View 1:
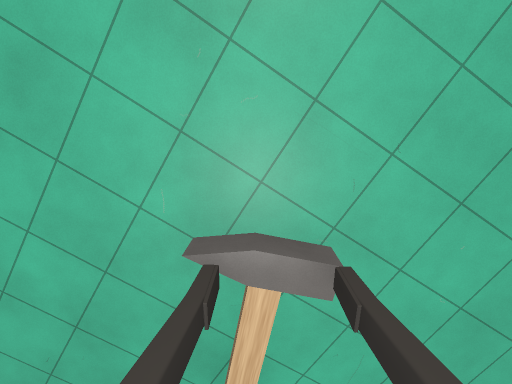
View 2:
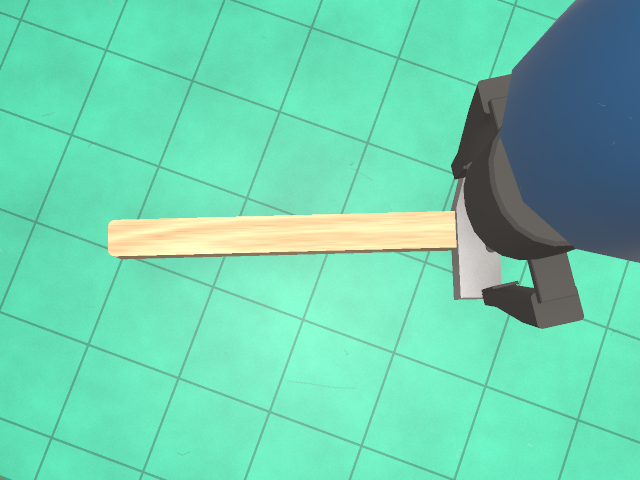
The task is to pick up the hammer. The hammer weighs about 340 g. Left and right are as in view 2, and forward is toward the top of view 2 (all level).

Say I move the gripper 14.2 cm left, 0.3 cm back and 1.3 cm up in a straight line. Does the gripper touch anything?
No.
